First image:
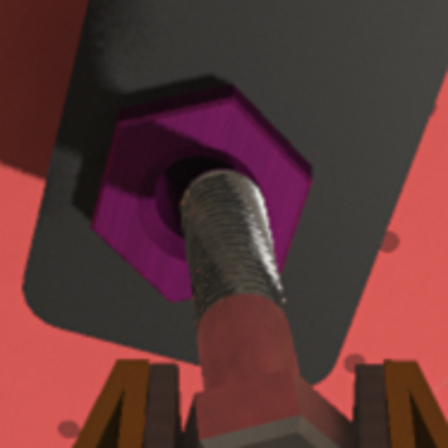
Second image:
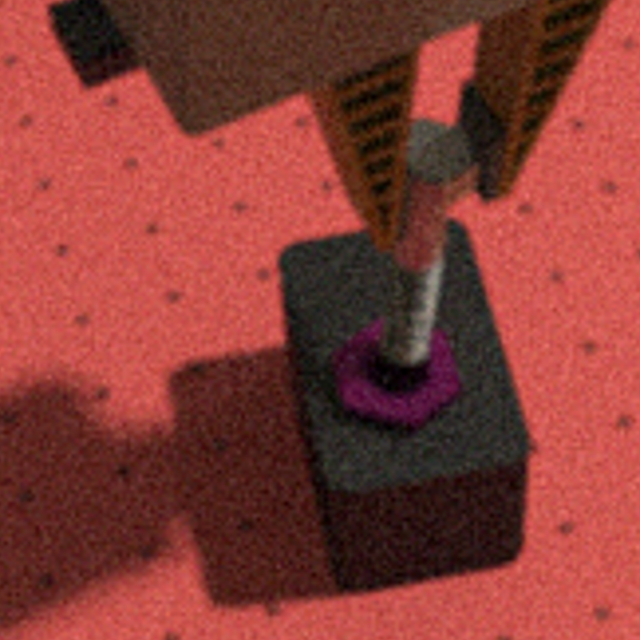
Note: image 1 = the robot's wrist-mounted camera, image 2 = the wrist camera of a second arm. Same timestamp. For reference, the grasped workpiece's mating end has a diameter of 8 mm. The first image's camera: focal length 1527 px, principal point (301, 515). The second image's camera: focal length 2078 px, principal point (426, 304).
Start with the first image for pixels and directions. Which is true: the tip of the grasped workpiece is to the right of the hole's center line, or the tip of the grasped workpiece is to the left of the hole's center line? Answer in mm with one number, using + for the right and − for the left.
2.1

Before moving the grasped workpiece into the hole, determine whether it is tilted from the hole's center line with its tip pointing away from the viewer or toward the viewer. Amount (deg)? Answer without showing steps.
1° toward

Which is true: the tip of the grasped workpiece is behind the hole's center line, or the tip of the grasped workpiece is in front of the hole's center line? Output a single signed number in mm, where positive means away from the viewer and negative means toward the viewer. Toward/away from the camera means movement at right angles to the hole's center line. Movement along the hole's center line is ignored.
-1.5

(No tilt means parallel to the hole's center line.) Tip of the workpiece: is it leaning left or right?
Left.

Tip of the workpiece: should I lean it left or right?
Right.
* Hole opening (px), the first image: (200, 206)
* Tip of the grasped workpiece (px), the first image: (222, 206)
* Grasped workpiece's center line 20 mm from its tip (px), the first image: (239, 309)
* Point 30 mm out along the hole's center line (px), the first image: (188, 358)
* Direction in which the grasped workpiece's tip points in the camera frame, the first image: [-0.12, -0.60, 0.79]
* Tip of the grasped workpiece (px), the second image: (403, 345)
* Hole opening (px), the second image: (396, 367)
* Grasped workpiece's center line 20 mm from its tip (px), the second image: (414, 268)
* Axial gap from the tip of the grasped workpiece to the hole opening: 3.1 mm
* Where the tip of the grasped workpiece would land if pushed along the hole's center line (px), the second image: (403, 356)
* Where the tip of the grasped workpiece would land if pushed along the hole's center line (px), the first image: (222, 193)

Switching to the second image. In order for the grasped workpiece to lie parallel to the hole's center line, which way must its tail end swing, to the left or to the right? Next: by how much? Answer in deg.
6° left

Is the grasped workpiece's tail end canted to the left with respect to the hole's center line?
No
